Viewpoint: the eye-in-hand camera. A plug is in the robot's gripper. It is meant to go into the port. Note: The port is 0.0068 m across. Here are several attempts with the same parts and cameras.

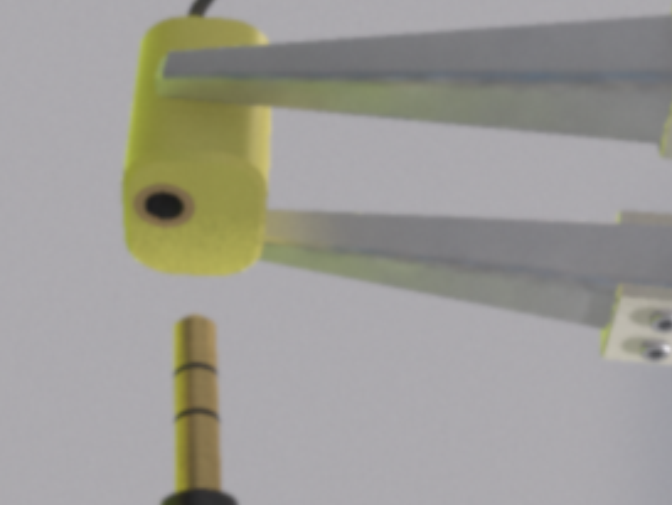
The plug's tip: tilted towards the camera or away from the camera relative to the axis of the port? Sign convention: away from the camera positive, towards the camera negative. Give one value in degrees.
-3

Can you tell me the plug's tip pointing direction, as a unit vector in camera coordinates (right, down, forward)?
[-0.03, -0.85, 0.52]

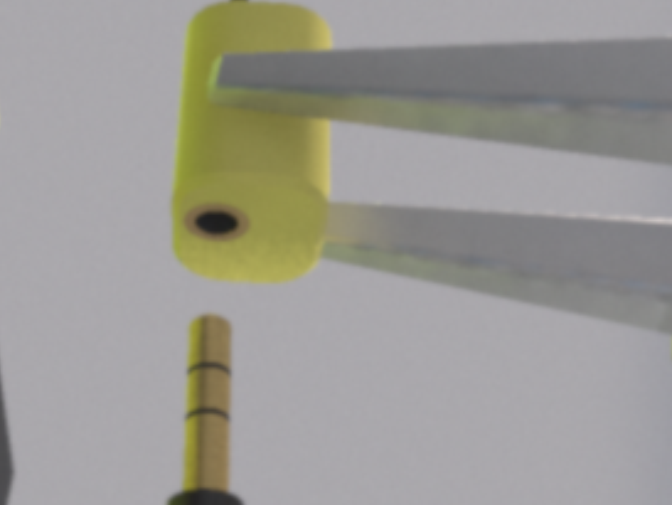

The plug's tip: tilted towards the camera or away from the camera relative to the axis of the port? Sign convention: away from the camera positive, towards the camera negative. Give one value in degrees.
6

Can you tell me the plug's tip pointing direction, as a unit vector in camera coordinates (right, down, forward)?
[0.02, -0.86, 0.52]

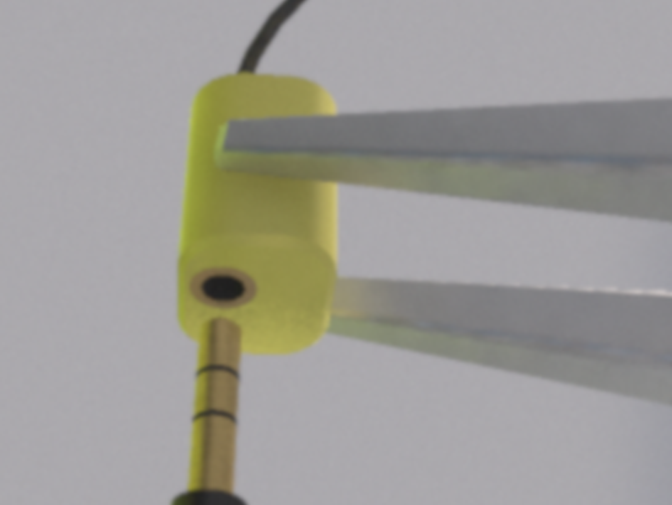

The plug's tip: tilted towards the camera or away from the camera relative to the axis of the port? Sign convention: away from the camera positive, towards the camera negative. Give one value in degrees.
0

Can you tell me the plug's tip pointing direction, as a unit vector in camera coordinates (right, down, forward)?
[0.05, -0.84, 0.53]

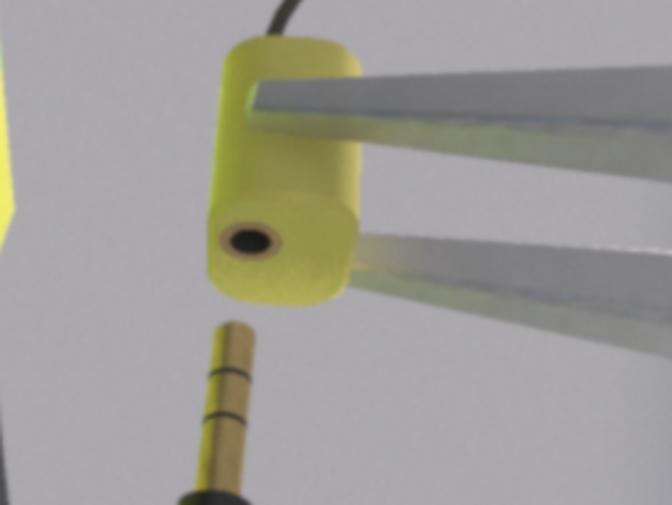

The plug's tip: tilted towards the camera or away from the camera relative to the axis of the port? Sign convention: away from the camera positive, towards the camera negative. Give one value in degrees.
3

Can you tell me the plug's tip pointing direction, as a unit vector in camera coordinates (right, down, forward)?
[0.10, -0.83, 0.54]

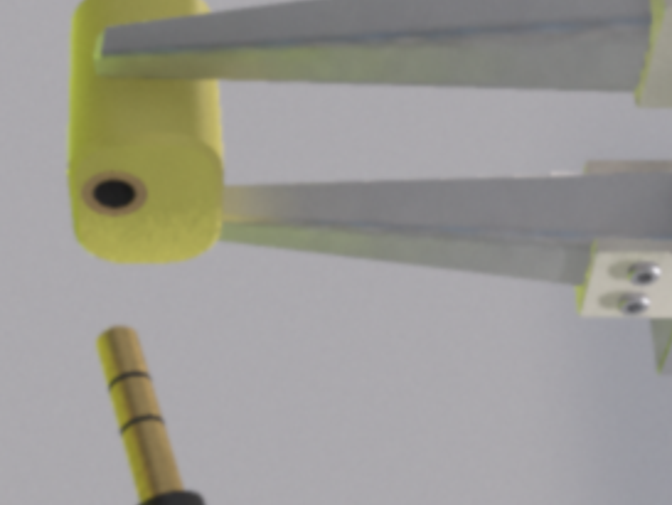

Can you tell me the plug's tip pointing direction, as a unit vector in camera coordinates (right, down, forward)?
[-0.27, -0.81, 0.51]

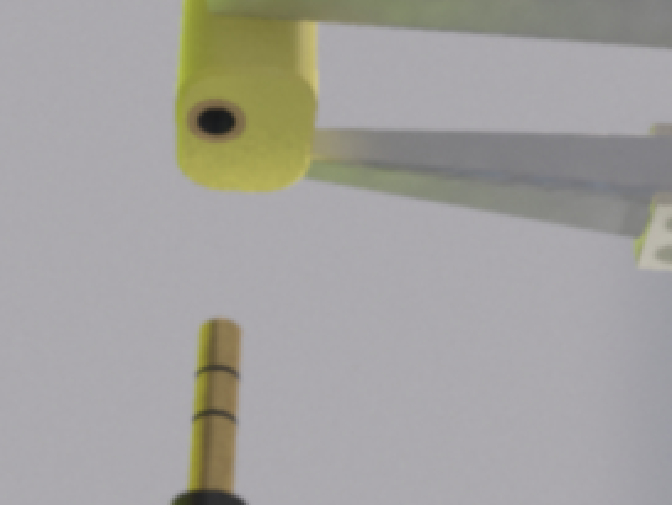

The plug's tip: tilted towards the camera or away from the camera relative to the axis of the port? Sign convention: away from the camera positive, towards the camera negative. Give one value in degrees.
0

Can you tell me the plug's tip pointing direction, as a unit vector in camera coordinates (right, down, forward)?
[0.05, -0.84, 0.53]

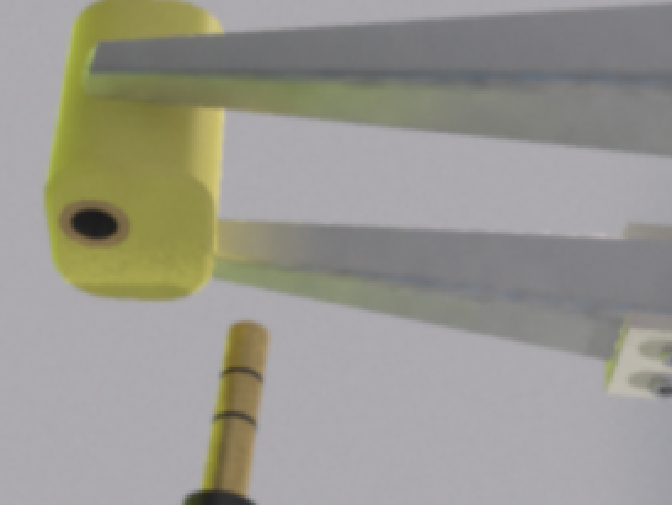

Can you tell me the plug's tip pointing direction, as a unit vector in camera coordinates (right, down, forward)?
[0.14, -0.83, 0.53]

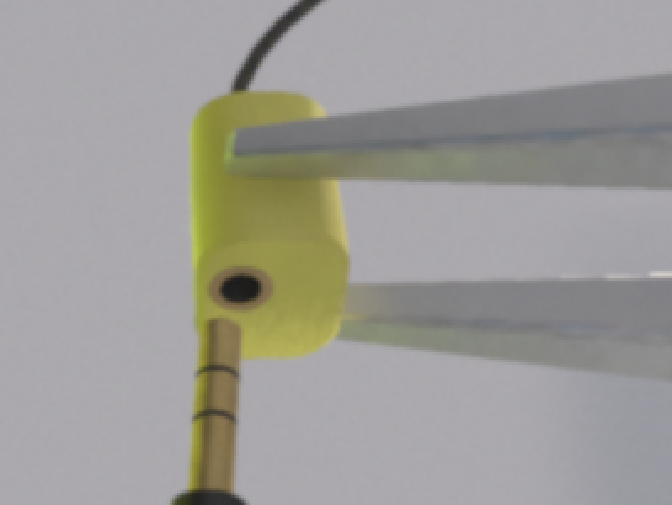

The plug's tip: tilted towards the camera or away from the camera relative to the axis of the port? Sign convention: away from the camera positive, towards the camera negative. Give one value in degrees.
-5

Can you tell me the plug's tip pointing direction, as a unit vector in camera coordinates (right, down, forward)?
[0.05, -0.84, 0.53]
